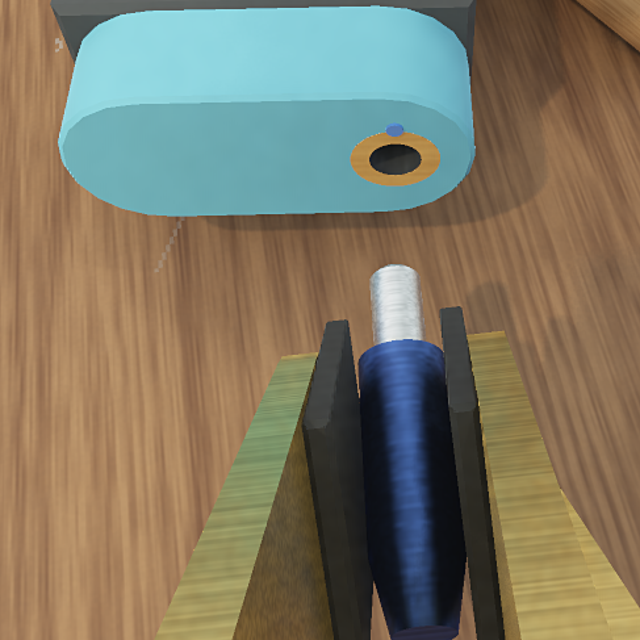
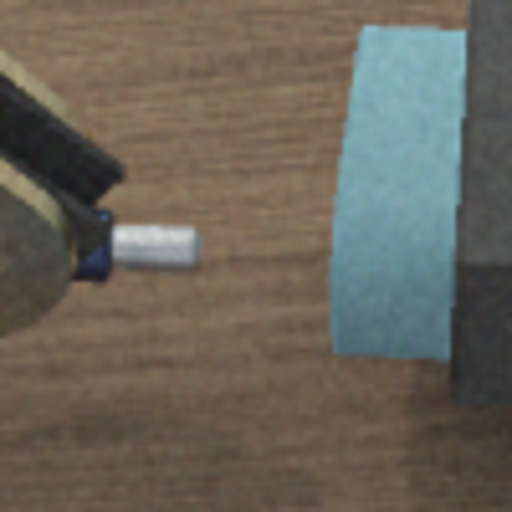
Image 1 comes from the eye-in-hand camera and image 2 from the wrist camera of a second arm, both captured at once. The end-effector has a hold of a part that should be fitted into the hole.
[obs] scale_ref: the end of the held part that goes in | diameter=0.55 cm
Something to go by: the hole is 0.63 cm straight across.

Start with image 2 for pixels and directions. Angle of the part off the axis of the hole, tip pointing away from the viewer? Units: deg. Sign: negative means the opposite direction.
+5
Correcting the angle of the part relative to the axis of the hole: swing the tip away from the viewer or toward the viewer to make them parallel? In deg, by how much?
Toward, 5°
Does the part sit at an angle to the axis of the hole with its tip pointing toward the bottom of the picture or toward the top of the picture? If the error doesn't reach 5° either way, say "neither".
neither
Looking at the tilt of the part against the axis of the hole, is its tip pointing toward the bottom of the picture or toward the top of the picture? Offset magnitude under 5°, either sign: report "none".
none
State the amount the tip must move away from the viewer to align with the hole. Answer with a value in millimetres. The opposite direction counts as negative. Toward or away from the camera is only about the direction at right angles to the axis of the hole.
+1
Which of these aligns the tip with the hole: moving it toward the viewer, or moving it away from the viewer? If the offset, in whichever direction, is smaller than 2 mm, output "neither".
neither
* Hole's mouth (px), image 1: [395, 159]
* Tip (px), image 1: [394, 274]
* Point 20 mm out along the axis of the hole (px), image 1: [398, 306]
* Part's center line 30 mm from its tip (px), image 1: [417, 545]
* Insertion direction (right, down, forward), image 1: [-0.02, -0.82, 0.57]
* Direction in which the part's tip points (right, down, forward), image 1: [-0.08, -0.77, 0.63]
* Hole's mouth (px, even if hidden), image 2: [338, 268]
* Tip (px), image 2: [200, 252]
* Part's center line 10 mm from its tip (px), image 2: [117, 246]
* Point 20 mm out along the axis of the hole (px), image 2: [173, 260]
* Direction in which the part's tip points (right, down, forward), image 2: [0.99, 0.06, 0.08]
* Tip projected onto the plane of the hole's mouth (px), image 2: [338, 259]
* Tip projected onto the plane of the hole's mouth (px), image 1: [392, 153]
